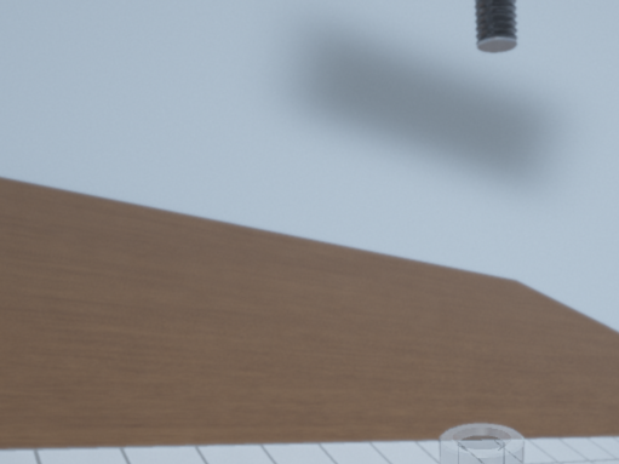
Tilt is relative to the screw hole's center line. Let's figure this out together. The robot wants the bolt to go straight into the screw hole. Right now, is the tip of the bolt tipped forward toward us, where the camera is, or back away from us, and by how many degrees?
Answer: Forward toward us, 8 degrees.
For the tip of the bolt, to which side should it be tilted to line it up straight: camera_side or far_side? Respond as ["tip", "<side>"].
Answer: ["tip", "far_side"]
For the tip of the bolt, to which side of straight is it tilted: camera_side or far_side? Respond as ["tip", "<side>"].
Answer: ["tip", "camera_side"]
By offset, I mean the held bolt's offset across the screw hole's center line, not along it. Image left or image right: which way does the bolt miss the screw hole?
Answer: Image right
